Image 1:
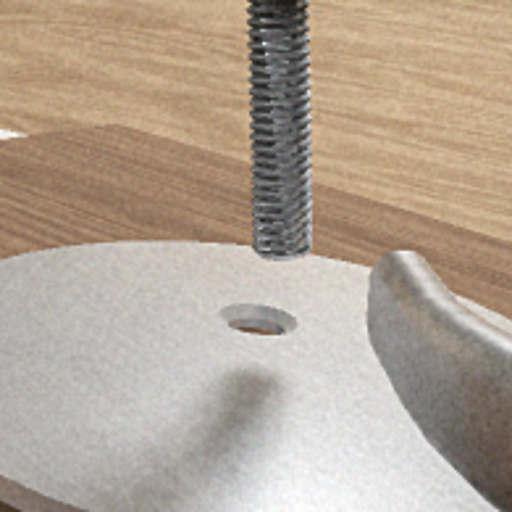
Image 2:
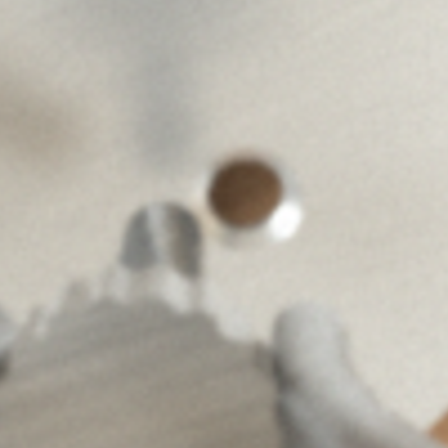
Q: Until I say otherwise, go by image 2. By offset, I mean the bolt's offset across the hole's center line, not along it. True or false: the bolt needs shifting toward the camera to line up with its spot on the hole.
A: False
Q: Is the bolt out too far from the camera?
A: No
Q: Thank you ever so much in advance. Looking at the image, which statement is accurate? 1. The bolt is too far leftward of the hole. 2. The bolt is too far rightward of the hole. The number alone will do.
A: 1
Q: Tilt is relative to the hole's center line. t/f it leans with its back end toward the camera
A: true
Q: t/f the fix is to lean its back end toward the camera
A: false
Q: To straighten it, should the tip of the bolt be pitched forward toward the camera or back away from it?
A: The tip should be pitched forward toward the camera.
